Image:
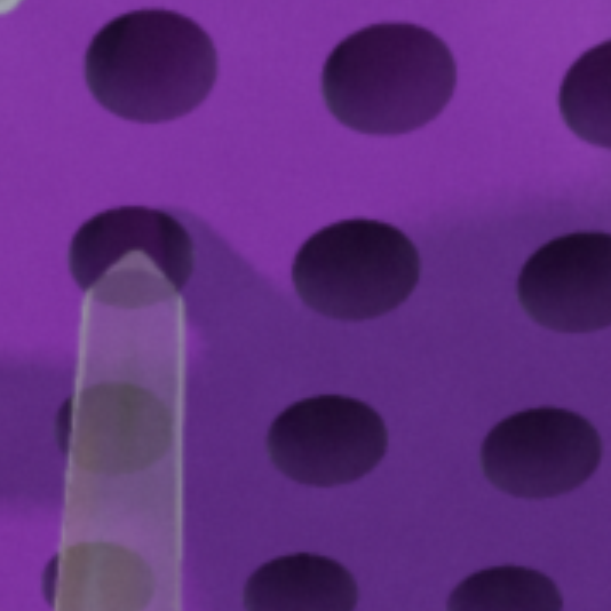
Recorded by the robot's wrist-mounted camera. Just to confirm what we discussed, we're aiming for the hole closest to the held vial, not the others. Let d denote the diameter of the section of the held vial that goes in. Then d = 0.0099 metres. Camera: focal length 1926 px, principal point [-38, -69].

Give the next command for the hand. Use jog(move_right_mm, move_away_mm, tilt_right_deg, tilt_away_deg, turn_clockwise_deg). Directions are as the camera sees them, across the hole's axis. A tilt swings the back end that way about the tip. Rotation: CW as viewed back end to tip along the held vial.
jog(-0.5, 5.7, 4, 4, 0)

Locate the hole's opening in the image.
[131, 257]

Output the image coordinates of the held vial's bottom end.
[136, 260]

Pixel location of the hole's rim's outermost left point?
[67, 261]

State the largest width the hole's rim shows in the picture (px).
128 px

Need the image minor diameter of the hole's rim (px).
102 px

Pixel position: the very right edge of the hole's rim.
[195, 254]

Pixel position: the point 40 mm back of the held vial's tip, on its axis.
[121, 529]

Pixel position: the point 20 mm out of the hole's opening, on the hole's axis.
[139, 382]

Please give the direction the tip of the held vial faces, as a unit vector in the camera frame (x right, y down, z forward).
[0.11, -0.41, 0.91]

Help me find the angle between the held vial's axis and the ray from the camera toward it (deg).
34 degrees

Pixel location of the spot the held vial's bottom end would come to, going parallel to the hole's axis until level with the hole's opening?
[133, 214]

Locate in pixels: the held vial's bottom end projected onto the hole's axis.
[134, 304]
